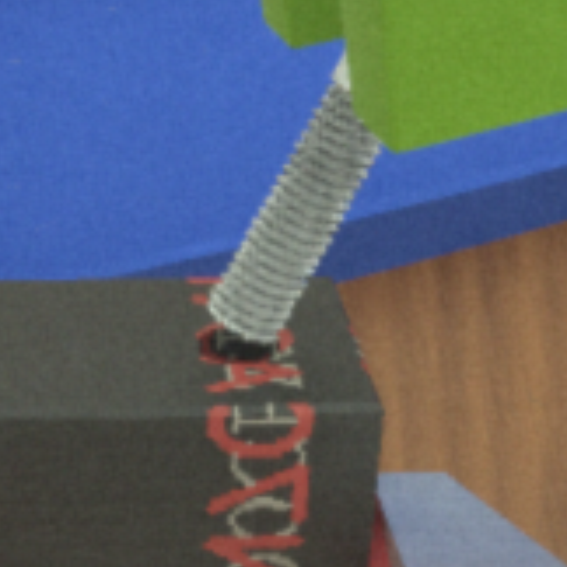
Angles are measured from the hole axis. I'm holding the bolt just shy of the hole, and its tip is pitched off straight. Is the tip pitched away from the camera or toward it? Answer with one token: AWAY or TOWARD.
TOWARD
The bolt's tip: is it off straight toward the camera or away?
Toward, by 7°.
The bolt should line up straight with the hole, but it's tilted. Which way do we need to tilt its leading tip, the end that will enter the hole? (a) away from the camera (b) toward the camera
a
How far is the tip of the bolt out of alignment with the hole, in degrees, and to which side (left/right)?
26 degrees, left
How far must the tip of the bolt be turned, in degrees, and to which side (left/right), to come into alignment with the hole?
26 degrees, right
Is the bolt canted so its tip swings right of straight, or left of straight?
Left
